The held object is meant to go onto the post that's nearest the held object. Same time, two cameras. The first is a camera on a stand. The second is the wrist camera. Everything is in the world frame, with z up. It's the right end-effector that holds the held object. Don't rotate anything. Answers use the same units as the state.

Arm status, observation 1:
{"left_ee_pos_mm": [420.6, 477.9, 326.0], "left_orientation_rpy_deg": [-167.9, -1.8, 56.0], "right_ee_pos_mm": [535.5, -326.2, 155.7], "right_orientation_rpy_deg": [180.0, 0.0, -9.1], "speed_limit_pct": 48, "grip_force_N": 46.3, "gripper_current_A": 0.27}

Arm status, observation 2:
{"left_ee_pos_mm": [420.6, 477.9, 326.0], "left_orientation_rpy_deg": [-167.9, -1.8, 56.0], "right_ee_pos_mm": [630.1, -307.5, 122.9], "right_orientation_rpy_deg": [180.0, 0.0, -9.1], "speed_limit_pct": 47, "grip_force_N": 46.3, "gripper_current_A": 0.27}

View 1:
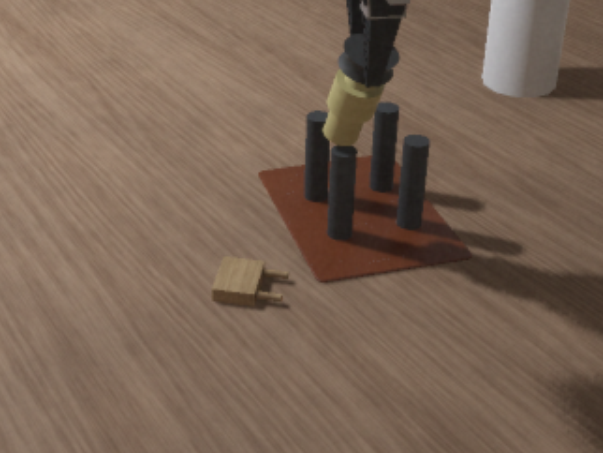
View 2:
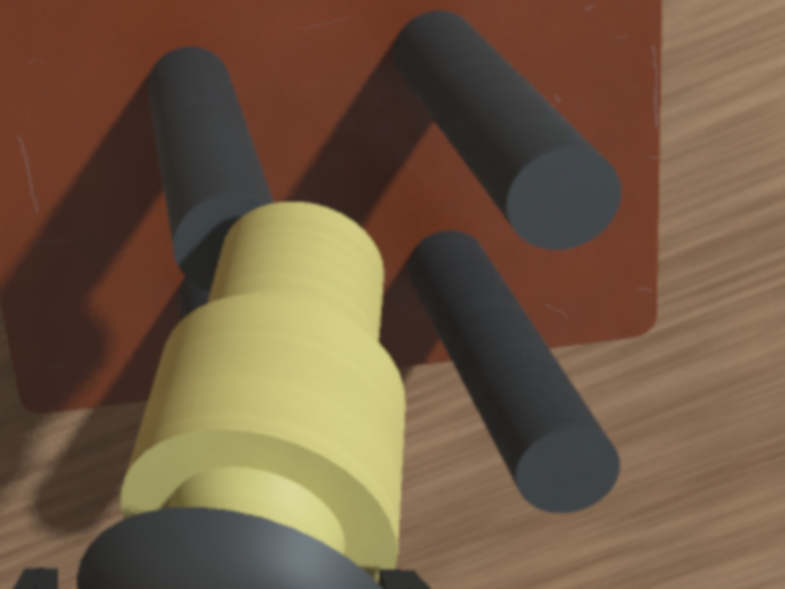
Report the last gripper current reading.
0.27 A
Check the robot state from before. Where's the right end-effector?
[630.1, -307.5, 122.9]
